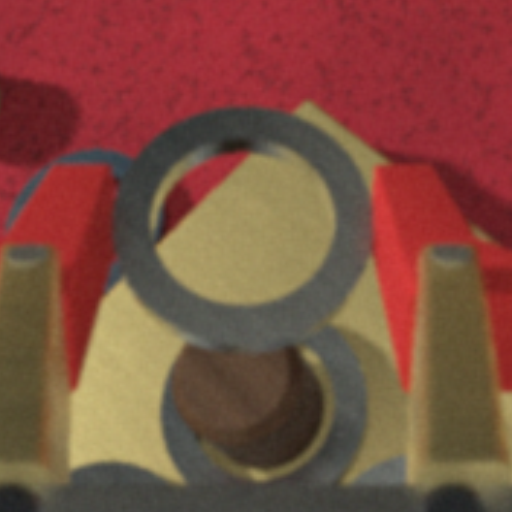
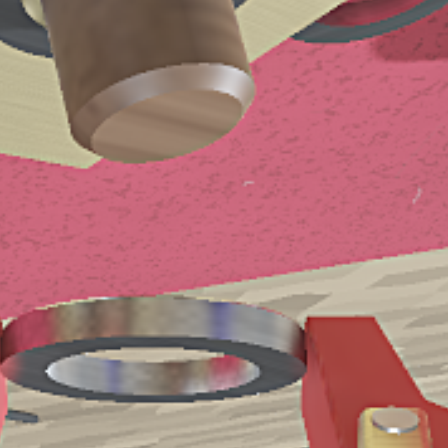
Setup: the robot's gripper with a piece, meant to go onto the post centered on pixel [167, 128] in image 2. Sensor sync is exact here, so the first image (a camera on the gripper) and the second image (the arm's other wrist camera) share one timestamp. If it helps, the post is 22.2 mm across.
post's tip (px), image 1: [233, 373]
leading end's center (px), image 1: [243, 231]
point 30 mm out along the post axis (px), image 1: [178, 313]
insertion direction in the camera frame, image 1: [0.23, 0.42, 0.88]
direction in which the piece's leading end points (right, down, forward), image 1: [0.00, 0.43, 0.90]
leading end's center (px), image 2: [153, 337]
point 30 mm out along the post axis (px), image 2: [228, 373]
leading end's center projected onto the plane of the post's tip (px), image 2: [118, 191]
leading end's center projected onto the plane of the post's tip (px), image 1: [272, 279]

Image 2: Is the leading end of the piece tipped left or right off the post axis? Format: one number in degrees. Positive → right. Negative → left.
13

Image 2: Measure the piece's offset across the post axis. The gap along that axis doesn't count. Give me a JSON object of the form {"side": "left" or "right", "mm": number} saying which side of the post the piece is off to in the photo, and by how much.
{"side": "left", "mm": 7.6}

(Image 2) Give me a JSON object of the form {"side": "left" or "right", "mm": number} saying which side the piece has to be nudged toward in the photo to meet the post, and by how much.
{"side": "right", "mm": 7.6}

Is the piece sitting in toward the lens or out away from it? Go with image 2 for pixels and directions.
out

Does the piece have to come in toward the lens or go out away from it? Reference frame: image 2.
in
